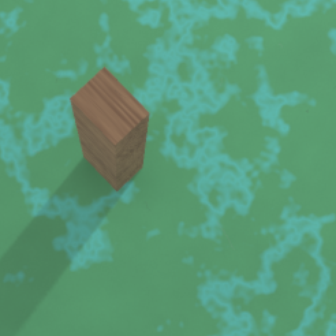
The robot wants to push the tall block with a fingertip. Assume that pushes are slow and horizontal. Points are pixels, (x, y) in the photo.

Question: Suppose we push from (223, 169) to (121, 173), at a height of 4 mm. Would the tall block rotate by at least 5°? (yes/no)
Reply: yes

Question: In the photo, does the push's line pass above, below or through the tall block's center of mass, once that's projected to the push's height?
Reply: Below it

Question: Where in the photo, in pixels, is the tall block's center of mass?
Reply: (111, 138)

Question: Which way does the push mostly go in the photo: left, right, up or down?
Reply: left
